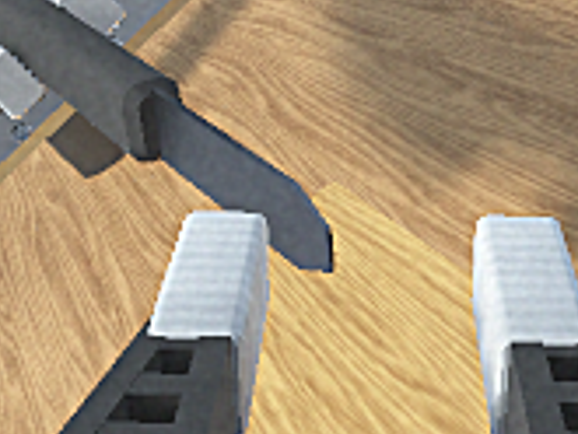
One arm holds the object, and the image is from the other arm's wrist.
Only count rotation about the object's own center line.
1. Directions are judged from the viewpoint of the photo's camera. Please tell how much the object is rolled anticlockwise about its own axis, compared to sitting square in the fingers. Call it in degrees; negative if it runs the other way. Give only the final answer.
-31
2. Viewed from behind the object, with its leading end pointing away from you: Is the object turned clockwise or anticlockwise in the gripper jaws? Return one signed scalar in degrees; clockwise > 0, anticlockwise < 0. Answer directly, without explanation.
-31
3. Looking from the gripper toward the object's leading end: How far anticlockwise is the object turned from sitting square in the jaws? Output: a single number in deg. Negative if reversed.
+31
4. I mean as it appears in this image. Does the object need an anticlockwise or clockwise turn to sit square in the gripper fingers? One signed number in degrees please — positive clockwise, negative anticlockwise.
-31
